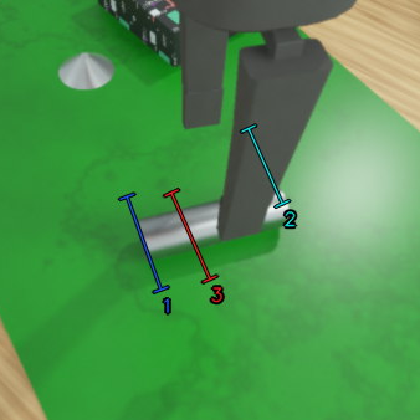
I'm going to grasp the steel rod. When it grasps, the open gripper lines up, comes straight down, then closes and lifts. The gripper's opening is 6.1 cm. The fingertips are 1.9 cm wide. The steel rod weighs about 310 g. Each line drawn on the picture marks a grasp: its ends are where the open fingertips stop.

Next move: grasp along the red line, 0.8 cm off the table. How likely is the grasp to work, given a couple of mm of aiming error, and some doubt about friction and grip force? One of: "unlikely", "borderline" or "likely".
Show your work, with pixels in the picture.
Open fingertips: [171, 192] and [209, 279]
Way in: clear.
The fingers overlap it by 1.7 cm from their tips.
Width at the pads: 2.5 cm
Once gripped, the pads press on it head-on.
Weight: about 310 g
Center of mass: [212, 222], 1.4 cm horizontally from the middle of where it's gripped
The pads can hold that.
Answer: likely
